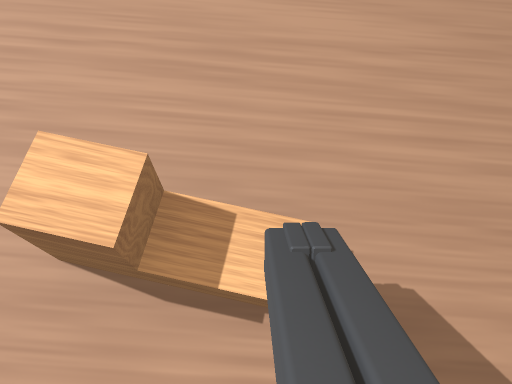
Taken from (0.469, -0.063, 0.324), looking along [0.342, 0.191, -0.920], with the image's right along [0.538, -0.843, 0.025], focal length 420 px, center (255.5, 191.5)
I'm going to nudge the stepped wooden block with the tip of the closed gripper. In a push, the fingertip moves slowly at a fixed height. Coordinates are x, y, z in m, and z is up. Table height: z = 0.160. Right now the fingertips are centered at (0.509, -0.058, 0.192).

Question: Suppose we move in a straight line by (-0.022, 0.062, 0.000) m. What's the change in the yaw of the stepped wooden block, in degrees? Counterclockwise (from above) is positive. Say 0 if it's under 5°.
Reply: 0

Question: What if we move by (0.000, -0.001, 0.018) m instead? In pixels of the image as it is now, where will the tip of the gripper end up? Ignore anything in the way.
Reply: (309, 234)
